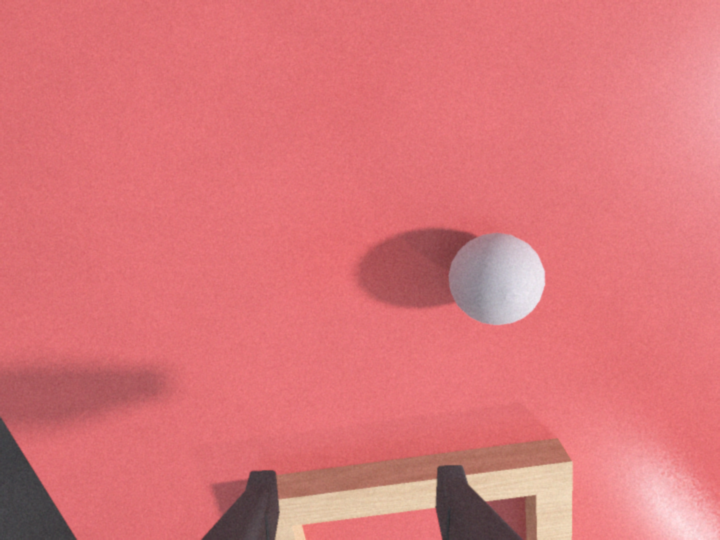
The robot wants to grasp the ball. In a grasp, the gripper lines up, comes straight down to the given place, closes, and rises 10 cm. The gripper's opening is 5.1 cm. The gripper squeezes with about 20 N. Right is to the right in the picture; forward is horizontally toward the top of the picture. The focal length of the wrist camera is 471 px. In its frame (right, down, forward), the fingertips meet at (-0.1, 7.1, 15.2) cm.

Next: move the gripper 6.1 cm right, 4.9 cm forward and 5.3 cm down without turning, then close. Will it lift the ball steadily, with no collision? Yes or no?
No
